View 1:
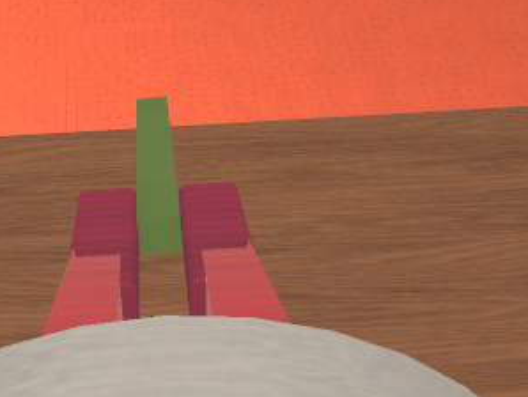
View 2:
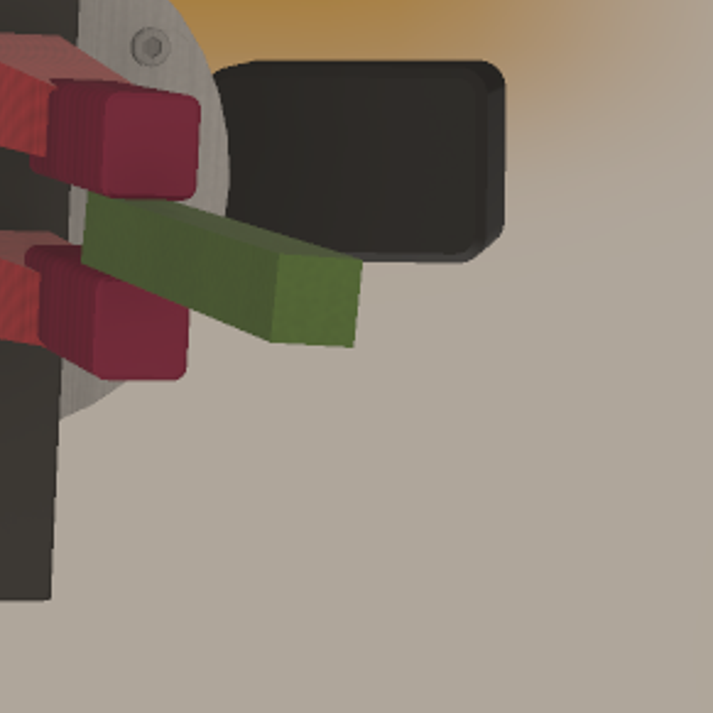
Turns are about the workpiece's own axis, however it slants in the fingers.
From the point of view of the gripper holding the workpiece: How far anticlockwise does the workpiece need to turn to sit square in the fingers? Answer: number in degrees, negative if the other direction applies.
-2.6
